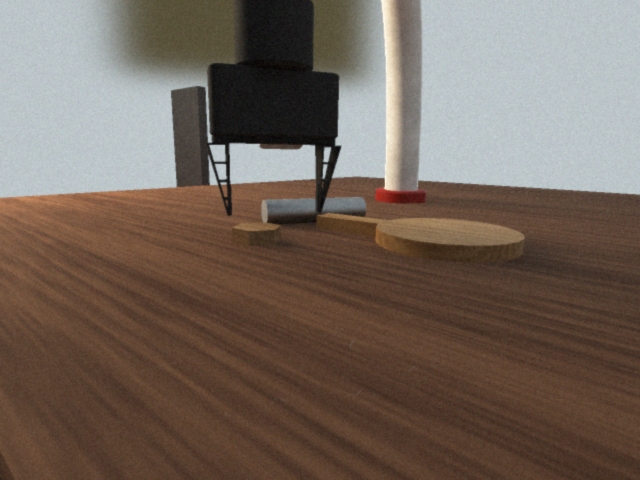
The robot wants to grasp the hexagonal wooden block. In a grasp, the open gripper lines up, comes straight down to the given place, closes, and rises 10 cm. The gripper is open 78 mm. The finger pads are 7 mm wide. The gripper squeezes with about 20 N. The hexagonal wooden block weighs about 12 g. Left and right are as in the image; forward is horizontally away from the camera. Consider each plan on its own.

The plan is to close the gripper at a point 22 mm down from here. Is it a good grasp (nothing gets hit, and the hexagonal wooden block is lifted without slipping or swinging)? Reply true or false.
false

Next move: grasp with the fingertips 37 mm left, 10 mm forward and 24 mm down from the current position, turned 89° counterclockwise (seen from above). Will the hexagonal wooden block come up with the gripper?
No.

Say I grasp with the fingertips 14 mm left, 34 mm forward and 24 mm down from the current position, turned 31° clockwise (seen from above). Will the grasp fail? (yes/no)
yes

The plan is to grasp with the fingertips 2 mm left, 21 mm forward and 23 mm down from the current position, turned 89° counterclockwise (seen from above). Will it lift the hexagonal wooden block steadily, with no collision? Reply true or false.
false
